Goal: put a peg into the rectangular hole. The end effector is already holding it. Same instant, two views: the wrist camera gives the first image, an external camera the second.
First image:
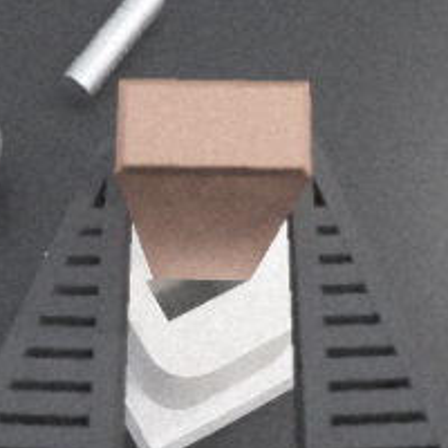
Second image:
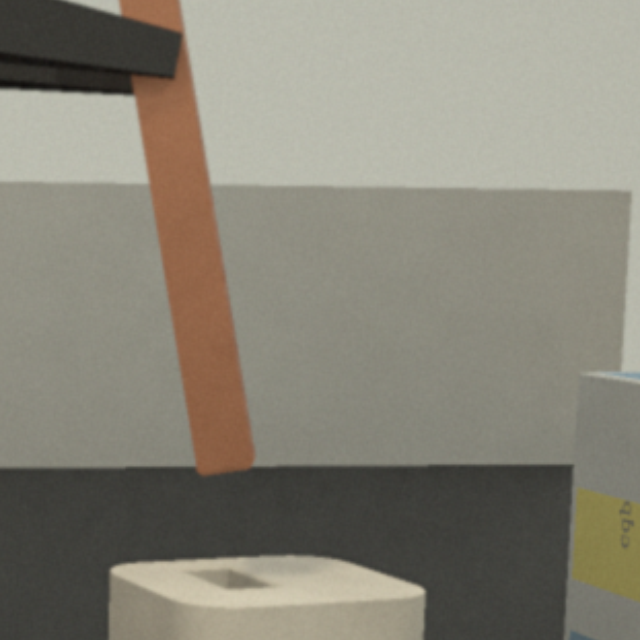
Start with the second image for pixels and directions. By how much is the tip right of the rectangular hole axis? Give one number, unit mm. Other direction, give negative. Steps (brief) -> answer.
Tip at (228, 469), rectangular hole at (228, 577)
Gap along the axis ≈ 20.9 mm
Pushed straight in, it lands at (224, 576)
Its miss has a component of 4.3 px left
Scale that way ≈ 5.26 px/mm
Offset = 4.3 / 5.26 = 0.8 mm
Final answer: -0.8
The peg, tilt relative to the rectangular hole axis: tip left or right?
Right
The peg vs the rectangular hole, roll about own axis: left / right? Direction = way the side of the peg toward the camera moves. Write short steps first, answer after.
Across its tip, its midline runs from (205, 472) to (250, 465)
Matched to the rectangular hole, that would run from (208, 472) to (247, 465)
So it's rolled about 30° left
Final answer: Left
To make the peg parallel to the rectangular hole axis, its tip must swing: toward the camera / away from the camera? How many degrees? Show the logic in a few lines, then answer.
If it were straight, the peg would be seen about 82° from end-on
It's seen about 87° from end-on
Its back end leans 87 - 82 = 5° away from the camera, so its tip points toward the camera
Final answer: Away, 5 degrees
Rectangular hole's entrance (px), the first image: (196, 280)
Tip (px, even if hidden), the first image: (202, 255)
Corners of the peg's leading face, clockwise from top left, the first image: (158, 234), (246, 235), (245, 276), (157, 274)
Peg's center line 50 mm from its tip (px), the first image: (205, 215)
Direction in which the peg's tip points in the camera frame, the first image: [0.01, 0.34, 0.94]
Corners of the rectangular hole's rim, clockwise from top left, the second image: (178, 568), (228, 566), (281, 586), (229, 589)
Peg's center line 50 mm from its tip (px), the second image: (185, 211)
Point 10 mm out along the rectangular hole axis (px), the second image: (230, 525)
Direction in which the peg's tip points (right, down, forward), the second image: [0.17, 0.99, 0.01]
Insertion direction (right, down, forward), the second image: [-0.01, 0.99, 0.12]
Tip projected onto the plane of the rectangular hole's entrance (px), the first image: (194, 284)
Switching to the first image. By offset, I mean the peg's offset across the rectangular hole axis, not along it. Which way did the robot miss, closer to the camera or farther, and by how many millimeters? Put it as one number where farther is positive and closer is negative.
-0.9 mm
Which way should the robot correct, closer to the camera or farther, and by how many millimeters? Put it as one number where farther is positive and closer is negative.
+0.9 mm
